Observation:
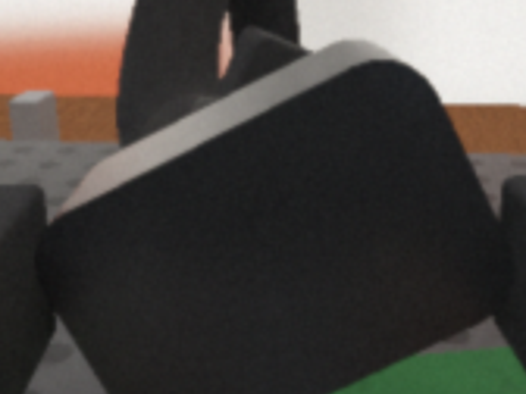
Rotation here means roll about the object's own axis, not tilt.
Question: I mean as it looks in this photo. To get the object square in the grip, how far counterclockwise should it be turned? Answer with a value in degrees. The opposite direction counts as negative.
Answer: -27
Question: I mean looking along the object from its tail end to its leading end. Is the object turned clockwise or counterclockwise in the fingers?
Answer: Counterclockwise
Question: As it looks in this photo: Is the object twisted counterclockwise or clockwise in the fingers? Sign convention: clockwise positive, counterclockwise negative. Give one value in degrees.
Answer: -27
